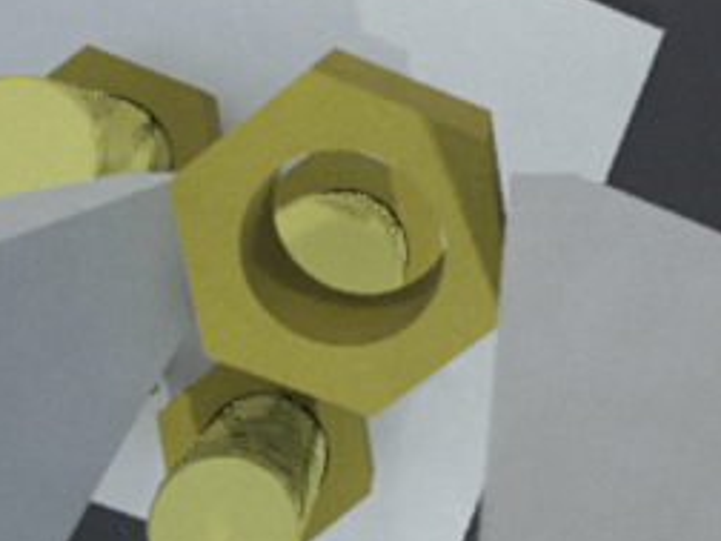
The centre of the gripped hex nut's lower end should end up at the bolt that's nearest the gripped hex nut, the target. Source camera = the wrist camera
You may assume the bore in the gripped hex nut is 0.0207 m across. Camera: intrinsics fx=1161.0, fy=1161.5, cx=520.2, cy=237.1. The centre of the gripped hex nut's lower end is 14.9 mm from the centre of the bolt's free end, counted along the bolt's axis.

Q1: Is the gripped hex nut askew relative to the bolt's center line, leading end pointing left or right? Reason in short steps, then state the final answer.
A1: Leading end at [364, 207]
10 mm back along its center line: [351, 231]
If it were straight, that would be at [360, 209]
The difference has a component of 8.5 px left
At about 9.51 px/mm, that's 8.5 / 9.51 = 0.9 mm
Its back end leans asin(0.9 / 10) = 5° that way, so its leading end points right
Answer: right
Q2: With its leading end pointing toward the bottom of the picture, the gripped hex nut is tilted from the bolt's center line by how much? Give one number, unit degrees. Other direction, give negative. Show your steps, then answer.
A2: Leading end at [364, 207]
10 mm back along its center line: [351, 231]
If it were straight, that would be at [360, 209]
The difference has a component of 22.3 px toward the bottom of the picture
At about 9.43 px/mm, that's 22.3 / 9.43 = 2.4 mm
Its back end leans asin(2.4 / 10) = 14° that way, so its leading end points toward the top of the picture
Answer: -14
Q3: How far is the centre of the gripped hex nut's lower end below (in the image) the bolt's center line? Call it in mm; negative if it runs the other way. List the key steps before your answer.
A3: Leading end at [364, 207], bolt at [325, 270]
Gap along the axis ≈ 14.9 mm
Pushed straight on, it lands at [368, 206]
Its miss has a component of 63.9 px toward the top of the picture
Scale that way ≈ 7.86 px/mm
Offset = 63.9 / 7.86 = 8.1 mm
Answer: -8.1
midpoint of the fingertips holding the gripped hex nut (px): [354, 236]
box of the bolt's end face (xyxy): [253, 198, 396, 340]
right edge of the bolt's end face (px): [396, 269]
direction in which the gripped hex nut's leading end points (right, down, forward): [0.00, -0.28, 0.96]
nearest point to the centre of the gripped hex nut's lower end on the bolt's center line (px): [315, 279]
